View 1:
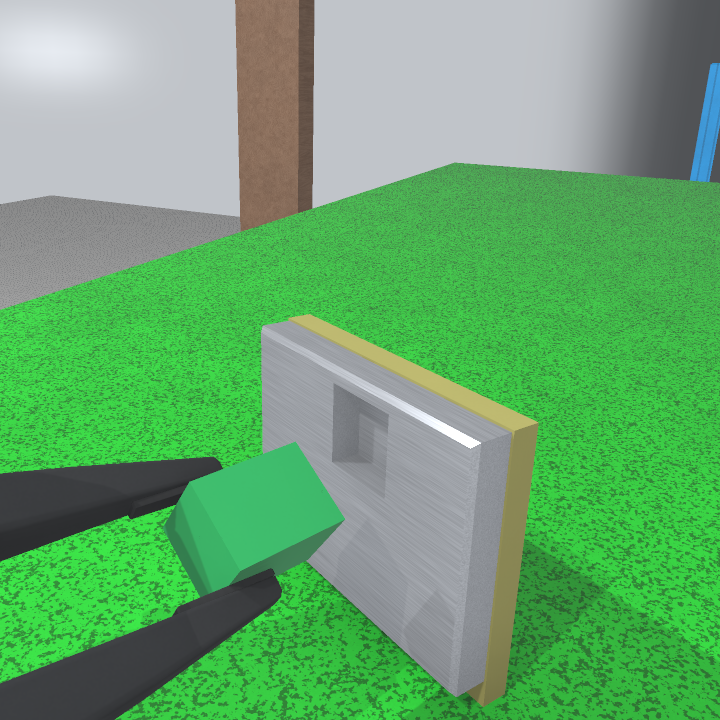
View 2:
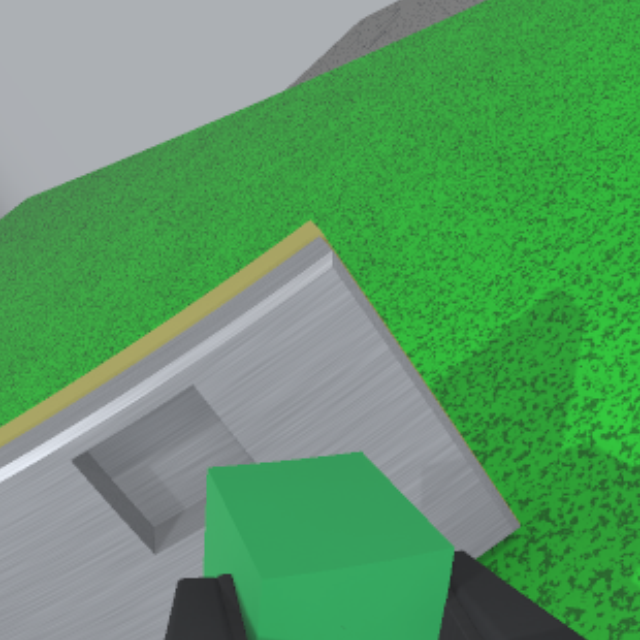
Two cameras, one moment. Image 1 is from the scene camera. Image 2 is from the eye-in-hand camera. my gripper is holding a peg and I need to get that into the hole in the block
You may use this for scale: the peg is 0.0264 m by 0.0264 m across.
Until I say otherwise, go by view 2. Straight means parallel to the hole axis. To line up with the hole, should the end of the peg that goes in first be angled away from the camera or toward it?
toward
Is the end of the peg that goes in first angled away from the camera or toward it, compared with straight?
away
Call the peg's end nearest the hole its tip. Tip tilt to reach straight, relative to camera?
3° toward the camera.
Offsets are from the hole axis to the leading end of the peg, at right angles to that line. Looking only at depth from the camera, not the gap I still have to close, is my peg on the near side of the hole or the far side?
It's on the near side.
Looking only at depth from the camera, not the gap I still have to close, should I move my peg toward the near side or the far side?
Toward the far side.
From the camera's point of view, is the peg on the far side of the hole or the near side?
The near side
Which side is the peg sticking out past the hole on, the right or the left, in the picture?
right
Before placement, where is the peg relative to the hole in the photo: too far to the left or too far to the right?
It's too far to the right.
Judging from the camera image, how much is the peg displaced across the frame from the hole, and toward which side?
18 mm toward the right
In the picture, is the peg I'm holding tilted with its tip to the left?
Yes
